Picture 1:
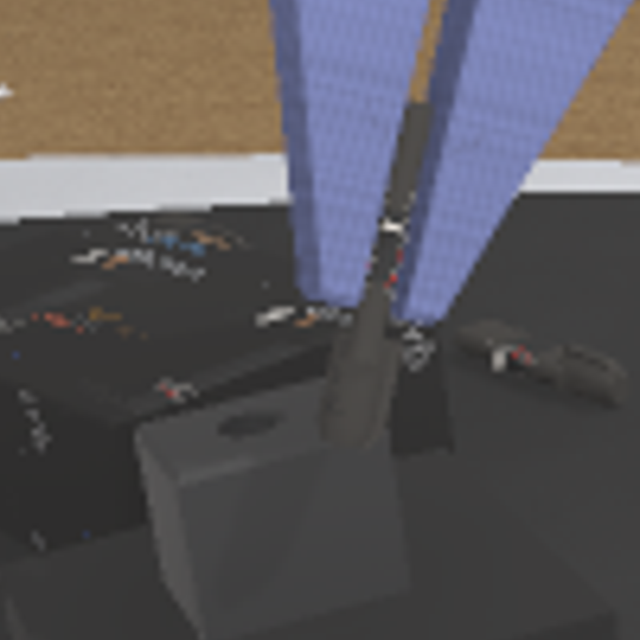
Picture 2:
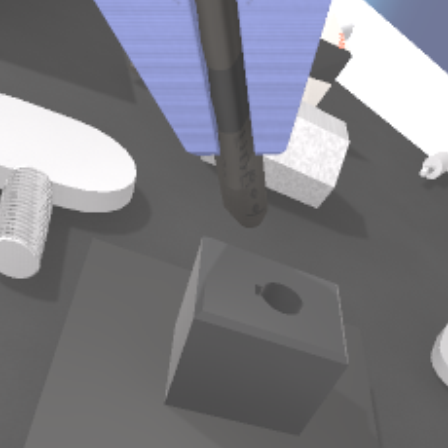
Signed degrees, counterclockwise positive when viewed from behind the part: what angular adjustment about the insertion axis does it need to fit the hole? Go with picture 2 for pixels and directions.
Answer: +16

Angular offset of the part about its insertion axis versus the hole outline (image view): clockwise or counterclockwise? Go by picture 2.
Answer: clockwise

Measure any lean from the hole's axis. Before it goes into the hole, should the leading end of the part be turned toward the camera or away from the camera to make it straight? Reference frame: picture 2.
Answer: toward

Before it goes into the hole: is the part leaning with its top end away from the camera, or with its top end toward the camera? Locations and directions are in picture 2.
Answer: toward

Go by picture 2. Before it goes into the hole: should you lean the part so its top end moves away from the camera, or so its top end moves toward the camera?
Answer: away

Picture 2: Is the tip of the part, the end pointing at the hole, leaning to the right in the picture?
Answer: Yes

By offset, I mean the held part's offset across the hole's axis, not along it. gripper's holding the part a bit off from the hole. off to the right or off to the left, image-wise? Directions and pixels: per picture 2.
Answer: to the left

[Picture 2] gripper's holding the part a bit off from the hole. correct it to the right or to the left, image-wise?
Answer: to the right

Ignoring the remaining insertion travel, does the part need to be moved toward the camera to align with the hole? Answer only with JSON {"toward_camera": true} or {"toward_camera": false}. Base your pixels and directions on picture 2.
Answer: {"toward_camera": true}

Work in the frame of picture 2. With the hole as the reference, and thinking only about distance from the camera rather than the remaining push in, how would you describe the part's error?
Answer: Further from the camera than the target
